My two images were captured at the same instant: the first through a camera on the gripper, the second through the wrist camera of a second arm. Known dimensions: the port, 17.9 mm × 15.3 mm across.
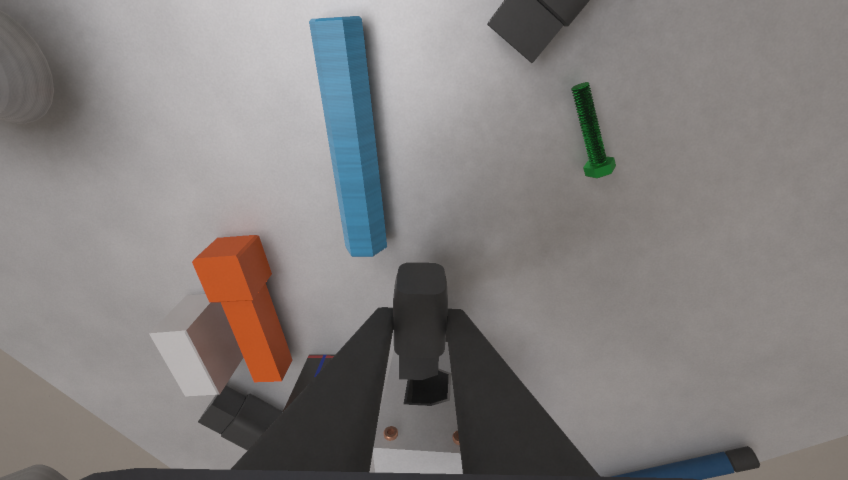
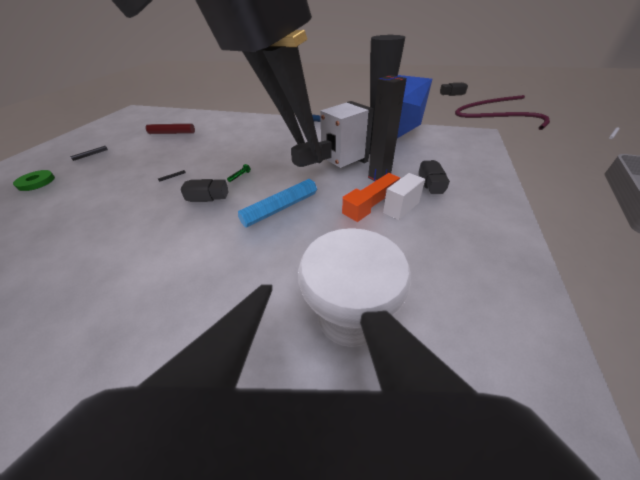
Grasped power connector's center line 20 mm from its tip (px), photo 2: [312, 152]
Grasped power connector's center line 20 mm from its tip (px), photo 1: [420, 324]
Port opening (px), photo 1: [428, 385]

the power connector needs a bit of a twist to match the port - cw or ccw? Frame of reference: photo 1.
cw

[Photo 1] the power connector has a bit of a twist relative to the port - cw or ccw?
ccw

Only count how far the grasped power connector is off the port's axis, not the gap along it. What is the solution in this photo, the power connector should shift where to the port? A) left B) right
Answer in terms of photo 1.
B

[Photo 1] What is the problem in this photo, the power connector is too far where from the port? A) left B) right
A

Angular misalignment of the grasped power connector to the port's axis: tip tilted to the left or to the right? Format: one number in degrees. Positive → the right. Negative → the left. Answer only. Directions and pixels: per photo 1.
-3
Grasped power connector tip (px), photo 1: [419, 362]
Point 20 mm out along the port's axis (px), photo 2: [316, 146]

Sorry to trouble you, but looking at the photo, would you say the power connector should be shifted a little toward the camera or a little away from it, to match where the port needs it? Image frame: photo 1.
toward
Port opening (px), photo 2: [330, 141]
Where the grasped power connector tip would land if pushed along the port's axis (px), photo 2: [333, 146]
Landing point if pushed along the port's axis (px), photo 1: [419, 377]

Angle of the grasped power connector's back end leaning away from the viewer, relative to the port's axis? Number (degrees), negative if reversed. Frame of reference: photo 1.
-4
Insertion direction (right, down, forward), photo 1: [0.02, 0.89, 0.46]
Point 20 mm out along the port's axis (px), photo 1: [427, 346]
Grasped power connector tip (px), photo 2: [327, 148]
